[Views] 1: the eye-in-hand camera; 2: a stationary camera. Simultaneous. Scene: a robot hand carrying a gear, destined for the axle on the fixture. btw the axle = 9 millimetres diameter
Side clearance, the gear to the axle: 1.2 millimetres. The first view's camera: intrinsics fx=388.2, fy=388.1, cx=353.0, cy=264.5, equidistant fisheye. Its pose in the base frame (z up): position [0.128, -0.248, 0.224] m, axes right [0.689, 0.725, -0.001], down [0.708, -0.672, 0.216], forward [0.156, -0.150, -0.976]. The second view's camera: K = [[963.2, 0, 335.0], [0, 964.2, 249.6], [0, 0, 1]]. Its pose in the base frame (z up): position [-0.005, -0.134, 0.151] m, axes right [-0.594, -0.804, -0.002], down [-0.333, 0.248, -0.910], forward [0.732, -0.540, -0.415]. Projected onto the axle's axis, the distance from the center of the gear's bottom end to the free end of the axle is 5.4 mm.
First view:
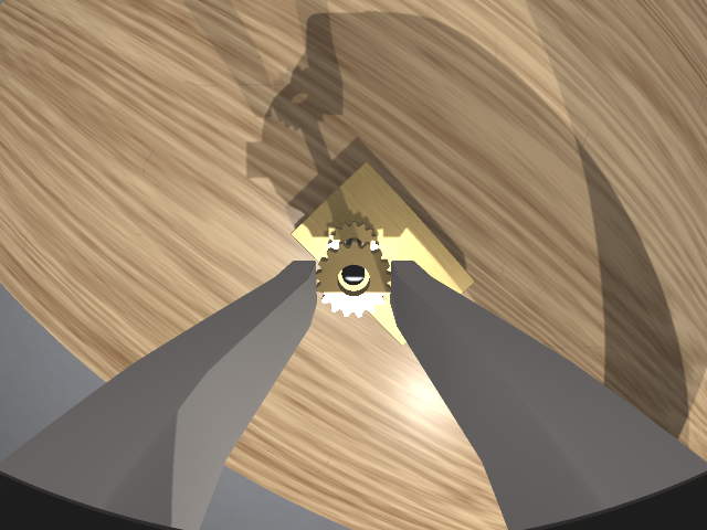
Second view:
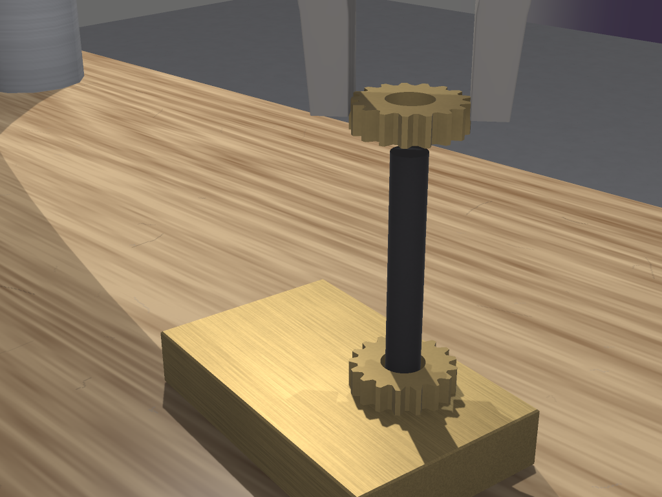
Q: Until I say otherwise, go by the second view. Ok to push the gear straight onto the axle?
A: Yes. It's lined up and straight, so guide it straight on.
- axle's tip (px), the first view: (353, 274)
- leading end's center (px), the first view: (353, 275)
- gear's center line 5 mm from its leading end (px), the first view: (353, 279)
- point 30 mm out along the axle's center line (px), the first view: (353, 297)
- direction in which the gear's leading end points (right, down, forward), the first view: [0.00, -0.21, 0.98]
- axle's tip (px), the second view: (409, 151)
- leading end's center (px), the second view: (409, 129)
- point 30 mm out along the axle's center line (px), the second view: (413, 19)
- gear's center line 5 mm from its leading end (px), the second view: (409, 107)
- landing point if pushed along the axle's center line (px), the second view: (408, 152)
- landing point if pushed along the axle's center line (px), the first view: (353, 272)
